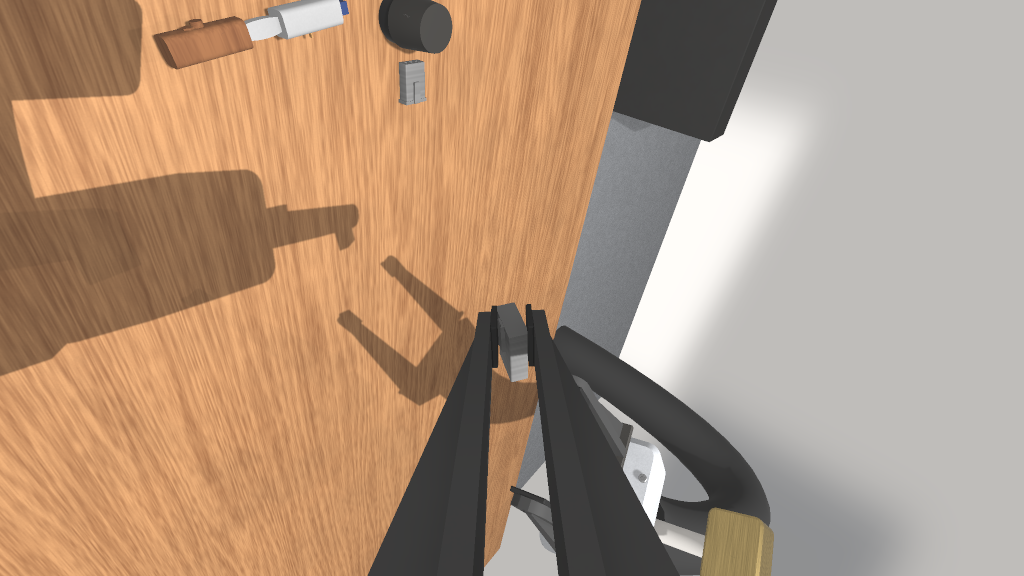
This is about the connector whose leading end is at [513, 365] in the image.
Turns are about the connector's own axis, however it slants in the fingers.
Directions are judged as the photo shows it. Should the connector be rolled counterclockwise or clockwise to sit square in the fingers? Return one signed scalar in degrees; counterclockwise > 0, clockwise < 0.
-16
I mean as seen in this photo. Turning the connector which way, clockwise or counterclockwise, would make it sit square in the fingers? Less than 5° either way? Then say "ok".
Clockwise
